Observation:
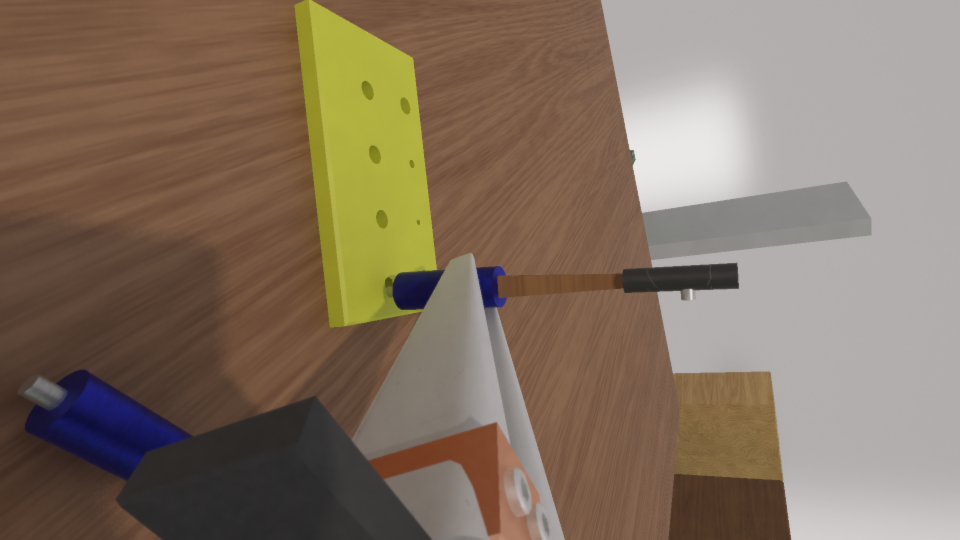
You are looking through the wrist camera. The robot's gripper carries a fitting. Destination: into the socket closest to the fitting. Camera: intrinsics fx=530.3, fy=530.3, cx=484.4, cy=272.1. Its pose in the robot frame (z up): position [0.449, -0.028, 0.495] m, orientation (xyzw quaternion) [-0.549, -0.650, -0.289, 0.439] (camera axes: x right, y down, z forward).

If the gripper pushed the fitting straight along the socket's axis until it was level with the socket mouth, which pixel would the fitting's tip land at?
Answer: [385, 292]
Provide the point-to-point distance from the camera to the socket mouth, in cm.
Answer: 17.1 cm
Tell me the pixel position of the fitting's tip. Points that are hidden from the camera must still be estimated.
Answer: [389, 291]
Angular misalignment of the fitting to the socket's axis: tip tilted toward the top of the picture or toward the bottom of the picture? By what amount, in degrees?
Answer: Up, 3.1°
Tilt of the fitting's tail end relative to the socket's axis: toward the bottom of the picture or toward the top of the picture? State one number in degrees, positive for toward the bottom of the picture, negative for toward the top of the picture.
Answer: 3.1
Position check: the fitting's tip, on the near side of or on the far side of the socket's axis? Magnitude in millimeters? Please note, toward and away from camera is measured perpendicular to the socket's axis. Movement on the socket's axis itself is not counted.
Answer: Near side, 3 mm
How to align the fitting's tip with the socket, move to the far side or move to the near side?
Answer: Far side
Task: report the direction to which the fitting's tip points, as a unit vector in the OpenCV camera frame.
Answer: [-0.91, 0.05, 0.41]
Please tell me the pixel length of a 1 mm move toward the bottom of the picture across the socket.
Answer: 3.2
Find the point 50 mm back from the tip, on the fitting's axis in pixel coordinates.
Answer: [542, 284]
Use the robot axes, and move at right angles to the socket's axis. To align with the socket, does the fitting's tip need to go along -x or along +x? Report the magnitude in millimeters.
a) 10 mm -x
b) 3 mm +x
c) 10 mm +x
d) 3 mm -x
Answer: d
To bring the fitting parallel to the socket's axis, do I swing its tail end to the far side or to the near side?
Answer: Near side
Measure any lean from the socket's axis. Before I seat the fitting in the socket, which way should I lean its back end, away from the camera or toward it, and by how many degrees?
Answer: Toward the camera, by 2.4 degrees.
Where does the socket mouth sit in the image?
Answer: [389, 283]
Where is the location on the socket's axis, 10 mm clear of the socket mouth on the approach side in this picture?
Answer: [415, 280]
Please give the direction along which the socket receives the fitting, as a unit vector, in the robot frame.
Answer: [0.00, 0.00, -1.00]
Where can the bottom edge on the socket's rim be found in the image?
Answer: [390, 290]
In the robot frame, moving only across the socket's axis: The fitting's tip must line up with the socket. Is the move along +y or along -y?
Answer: +y
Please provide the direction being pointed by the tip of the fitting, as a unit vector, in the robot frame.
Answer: [-0.04, -0.06, -1.00]
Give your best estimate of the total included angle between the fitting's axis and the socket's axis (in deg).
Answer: 3.9°
